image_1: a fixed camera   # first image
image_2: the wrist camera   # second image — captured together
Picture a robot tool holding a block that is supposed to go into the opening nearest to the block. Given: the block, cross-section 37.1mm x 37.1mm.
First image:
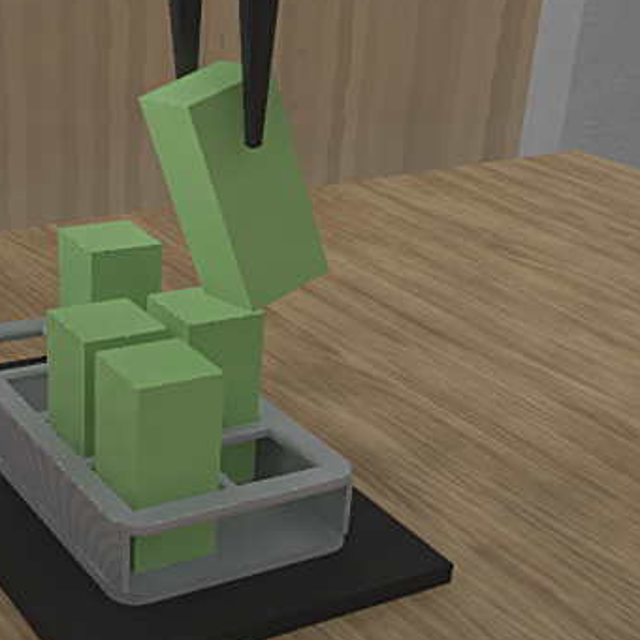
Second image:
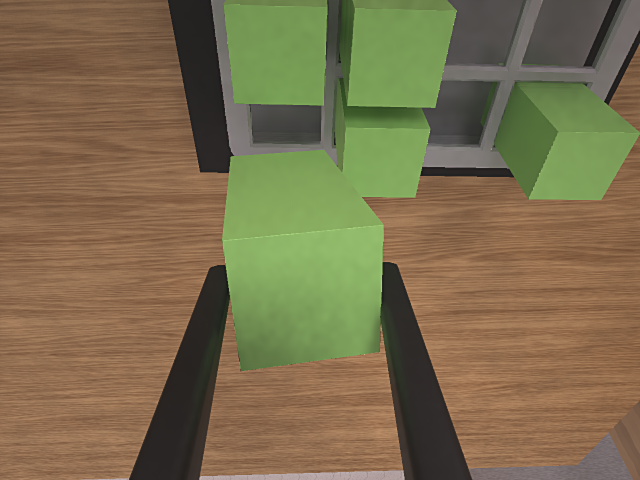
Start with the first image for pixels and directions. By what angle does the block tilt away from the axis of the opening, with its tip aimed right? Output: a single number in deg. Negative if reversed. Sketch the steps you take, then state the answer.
Tip at (265, 282)
50 mm back along its center line: (229, 163)
If it were straight, that would be at (274, 157)
The difference has a component of 44.7 px left
At about 2.66 px/mm, that's 44.7 / 2.66 = 16.8 mm
Its rear end leans asin(16.8 / 50) = 20° that way, so its tip points right
Answer: 20
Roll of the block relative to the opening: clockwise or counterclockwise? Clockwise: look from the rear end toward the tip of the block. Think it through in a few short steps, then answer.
Across its tip, its midline runs from (227, 303) to (302, 262)
Matched to the opening, that would run from (227, 303) to (303, 263)
So it's rolled about 2° counterclockwise
Answer: Counterclockwise
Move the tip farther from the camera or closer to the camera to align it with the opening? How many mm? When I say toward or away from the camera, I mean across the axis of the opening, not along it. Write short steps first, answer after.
The first image: tip at (265, 282), opening at (255, 453)
The second image: tip at (281, 197), opening at (285, 113)
Let g be the gap along the axis, d the offset away from the first image's camera, and s the offset to the right in the first image
s ≈ -0.4 mm
In the first image it looks 67.6 mm out along the axis: 0.89 g + 0.46 d = 67.6
In the second image it looks 1.3 mm across the axis (right is positive): 0.89 d - 0.45 s = 1.3
Solving: g = 75.3 mm, d = 1.3 mm
Answer: Closer, 1.3 mm
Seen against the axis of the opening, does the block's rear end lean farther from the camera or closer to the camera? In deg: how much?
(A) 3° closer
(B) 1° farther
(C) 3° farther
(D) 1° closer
A
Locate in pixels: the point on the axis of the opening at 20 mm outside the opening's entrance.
(258, 410)
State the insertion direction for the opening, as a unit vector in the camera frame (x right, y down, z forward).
[-0.07, 0.87, 0.49]
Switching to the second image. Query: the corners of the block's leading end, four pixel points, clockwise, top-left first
(230, 156), (323, 149), (326, 233), (241, 242)
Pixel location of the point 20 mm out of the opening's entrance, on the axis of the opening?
(284, 131)
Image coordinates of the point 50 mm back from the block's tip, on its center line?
(294, 247)
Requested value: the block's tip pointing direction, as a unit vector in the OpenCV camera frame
[-0.16, -0.40, 0.90]
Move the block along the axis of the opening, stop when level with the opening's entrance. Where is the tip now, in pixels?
(288, 114)
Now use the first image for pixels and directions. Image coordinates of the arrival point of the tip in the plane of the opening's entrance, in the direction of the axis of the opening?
(254, 452)
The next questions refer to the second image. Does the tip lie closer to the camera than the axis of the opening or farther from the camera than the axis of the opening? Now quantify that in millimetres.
Farther, 0.2 mm
